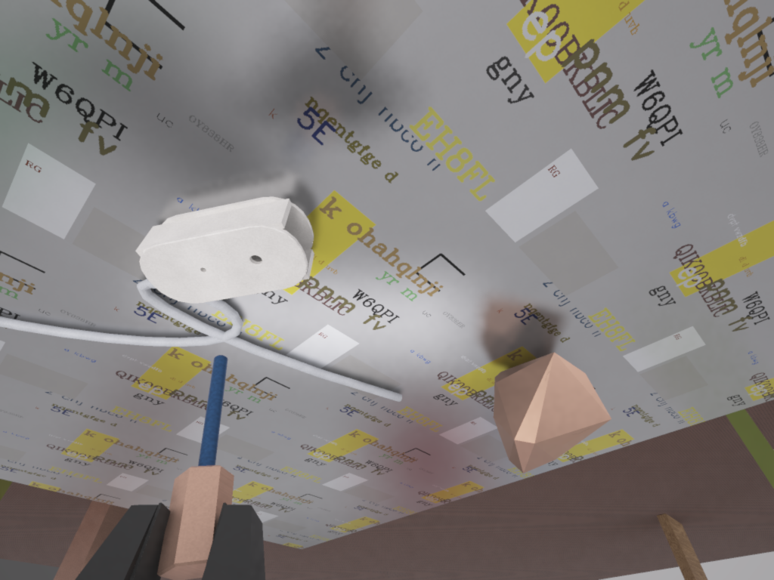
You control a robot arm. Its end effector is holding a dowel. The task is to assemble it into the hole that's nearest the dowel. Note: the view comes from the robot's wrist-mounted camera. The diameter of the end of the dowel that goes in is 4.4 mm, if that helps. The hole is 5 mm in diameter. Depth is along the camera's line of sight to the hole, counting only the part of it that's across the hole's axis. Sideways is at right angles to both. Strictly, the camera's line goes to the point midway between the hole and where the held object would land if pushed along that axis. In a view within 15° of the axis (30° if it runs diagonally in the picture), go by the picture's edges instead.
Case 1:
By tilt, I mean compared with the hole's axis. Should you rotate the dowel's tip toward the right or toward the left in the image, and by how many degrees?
Toward the right, 9°
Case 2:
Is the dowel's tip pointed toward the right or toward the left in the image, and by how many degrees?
Toward the left, 9°
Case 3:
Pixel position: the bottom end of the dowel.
(221, 357)
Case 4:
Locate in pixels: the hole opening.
(256, 260)
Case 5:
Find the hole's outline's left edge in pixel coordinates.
(250, 258)
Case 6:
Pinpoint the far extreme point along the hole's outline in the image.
(254, 264)
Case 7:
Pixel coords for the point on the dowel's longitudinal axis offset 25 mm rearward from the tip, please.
(211, 426)
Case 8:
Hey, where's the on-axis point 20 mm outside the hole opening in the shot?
(244, 293)
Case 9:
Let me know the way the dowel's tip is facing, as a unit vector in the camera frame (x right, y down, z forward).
[-0.18, -0.69, 0.70]
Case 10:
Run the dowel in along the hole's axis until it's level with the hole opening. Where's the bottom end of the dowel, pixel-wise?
(256, 260)
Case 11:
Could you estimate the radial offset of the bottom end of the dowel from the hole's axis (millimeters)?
0.2
